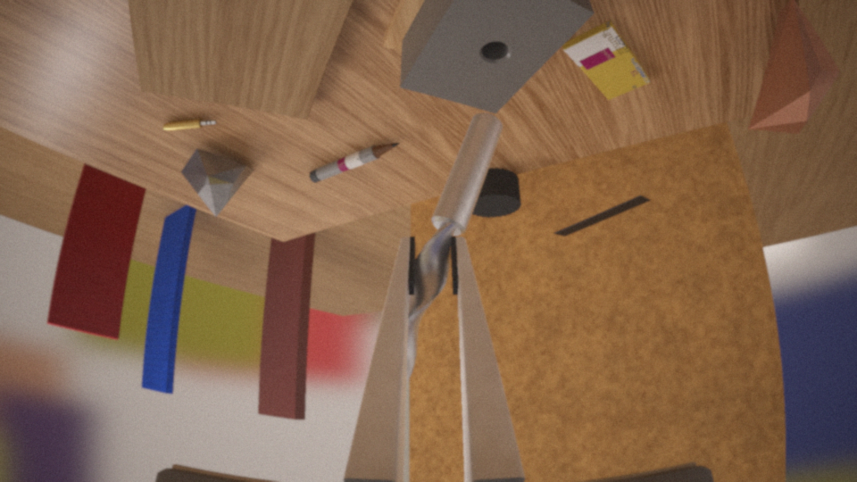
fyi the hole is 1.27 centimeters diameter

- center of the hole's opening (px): [495, 52]
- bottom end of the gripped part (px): [488, 121]
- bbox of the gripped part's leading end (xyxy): [476, 112, 500, 129]
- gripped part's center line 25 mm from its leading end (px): [468, 173]
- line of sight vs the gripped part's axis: 54°
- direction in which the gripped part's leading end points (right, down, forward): [0.35, -0.88, 0.32]
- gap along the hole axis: 46.7 mm
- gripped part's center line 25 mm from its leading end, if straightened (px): [492, 177]
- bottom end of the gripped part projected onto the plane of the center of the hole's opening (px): [480, 38]
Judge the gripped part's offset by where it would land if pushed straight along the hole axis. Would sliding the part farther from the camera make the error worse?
No
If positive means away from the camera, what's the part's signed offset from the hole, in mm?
-10.0 mm
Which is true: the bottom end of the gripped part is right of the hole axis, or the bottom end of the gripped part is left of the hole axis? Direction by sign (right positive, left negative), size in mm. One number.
-6.2
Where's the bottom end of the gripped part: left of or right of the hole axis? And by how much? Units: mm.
6.2 mm left
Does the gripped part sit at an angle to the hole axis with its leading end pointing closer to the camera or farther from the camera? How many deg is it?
4° farther
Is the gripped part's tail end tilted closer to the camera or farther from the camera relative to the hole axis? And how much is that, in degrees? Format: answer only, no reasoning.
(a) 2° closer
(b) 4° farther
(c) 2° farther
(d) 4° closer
d
